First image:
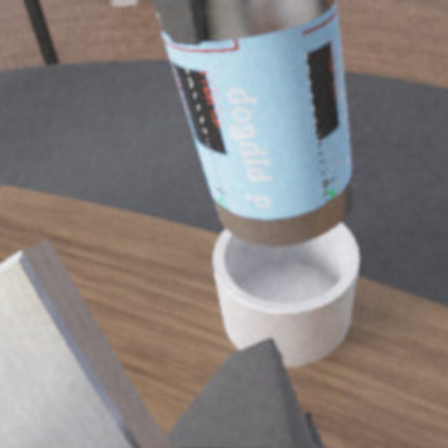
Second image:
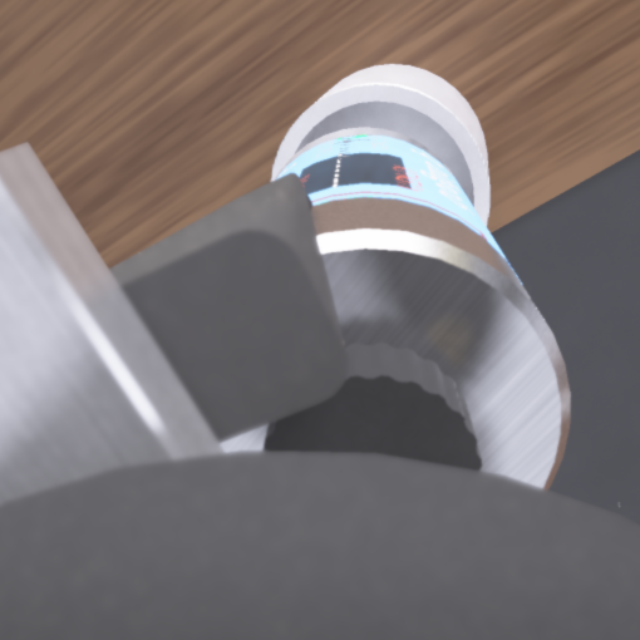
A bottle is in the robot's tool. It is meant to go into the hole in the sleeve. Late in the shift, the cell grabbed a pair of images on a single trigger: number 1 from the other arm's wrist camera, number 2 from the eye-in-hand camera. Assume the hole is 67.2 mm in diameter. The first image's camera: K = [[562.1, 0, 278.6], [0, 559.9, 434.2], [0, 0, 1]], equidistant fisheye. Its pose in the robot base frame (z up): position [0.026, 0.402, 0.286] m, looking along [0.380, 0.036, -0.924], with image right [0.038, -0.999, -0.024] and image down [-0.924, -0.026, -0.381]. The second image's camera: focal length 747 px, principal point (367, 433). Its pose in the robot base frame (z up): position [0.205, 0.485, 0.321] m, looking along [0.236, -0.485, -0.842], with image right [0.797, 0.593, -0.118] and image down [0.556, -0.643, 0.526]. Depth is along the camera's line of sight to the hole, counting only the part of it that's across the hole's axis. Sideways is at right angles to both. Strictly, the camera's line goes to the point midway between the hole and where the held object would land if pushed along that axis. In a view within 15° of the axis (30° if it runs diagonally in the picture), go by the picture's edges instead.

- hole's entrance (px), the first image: (286, 253)
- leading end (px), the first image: (286, 203)
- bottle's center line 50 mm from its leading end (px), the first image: (269, 117)
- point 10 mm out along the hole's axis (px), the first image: (285, 241)
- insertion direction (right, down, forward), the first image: [0.02, 0.38, 0.92]
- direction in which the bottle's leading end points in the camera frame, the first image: [0.15, 0.44, 0.89]
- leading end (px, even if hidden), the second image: (365, 238)
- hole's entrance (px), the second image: (378, 204)
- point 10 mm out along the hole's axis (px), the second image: (375, 212)
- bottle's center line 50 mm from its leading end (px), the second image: (366, 287)
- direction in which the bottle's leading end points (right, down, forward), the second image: [-0.01, -0.48, 0.88]
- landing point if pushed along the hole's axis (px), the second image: (378, 205)
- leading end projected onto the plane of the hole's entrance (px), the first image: (286, 253)

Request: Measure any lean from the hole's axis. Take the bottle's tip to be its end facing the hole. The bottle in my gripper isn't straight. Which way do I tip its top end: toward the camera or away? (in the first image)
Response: Toward the camera.

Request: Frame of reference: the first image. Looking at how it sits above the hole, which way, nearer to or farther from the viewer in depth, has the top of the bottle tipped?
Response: Away from the viewer

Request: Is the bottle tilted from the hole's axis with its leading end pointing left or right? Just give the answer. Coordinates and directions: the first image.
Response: right

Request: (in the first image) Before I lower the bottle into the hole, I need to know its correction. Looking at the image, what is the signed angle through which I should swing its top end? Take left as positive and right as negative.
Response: -7°

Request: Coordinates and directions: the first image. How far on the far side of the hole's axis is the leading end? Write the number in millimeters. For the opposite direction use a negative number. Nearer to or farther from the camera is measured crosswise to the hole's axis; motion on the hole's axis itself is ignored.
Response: 0

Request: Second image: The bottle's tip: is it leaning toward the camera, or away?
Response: away
